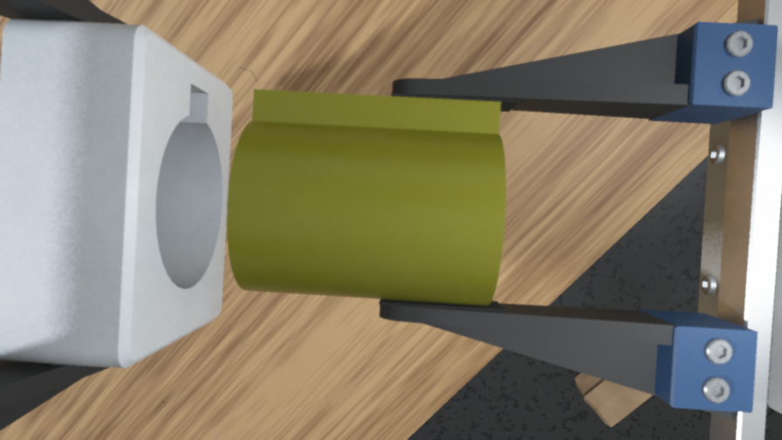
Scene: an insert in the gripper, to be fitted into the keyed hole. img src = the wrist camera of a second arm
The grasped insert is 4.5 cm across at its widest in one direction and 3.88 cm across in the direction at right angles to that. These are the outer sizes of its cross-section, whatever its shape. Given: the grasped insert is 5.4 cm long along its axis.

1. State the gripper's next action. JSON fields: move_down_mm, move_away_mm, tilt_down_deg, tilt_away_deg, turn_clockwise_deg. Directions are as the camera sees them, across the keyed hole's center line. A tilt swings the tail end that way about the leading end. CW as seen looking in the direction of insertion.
{"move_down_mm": 0.0, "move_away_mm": 0.0, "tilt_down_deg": 0, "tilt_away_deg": 0, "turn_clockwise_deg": 0}
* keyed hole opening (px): (194, 202)
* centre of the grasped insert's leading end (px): (253, 205)
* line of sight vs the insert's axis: 74.8°
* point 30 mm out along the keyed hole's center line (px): (323, 209)
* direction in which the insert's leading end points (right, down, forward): [-1.00, -0.06, 0.03]
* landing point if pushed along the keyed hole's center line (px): (194, 202)
